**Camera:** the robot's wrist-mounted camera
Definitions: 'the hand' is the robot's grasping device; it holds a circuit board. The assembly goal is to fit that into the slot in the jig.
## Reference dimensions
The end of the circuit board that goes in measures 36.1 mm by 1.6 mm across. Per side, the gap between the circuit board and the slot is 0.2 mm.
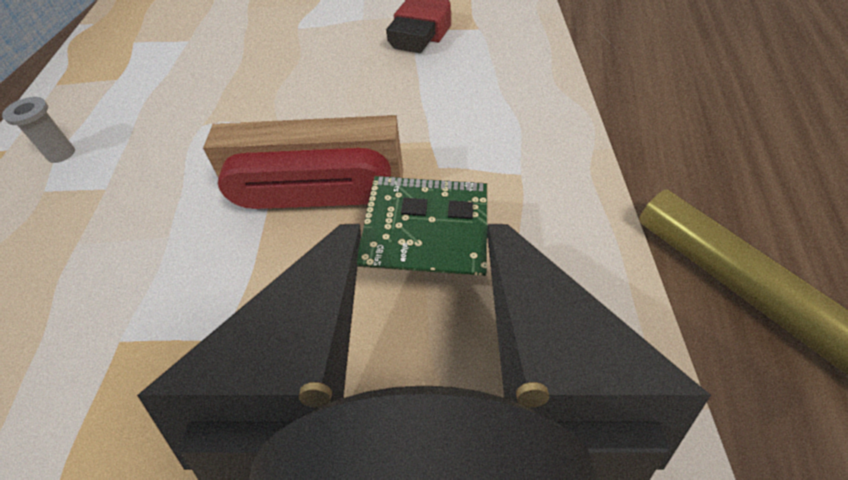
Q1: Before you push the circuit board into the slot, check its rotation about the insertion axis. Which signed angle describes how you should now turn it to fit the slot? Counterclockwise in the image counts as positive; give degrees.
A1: +3.3°
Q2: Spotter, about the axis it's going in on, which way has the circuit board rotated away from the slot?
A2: Clockwise
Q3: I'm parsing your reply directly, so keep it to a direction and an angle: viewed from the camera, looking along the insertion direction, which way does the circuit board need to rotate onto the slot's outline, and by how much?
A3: counterclockwise 3.3°
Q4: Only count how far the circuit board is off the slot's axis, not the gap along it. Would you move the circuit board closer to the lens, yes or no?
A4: No
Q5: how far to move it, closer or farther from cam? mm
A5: farther, 14 mm
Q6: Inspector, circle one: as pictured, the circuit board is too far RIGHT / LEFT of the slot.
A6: Right
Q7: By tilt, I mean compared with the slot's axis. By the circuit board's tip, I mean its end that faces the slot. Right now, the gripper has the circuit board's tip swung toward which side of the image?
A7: Right
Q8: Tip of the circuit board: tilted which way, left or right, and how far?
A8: 5.3° to the right
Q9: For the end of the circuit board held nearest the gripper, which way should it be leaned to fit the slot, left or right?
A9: right
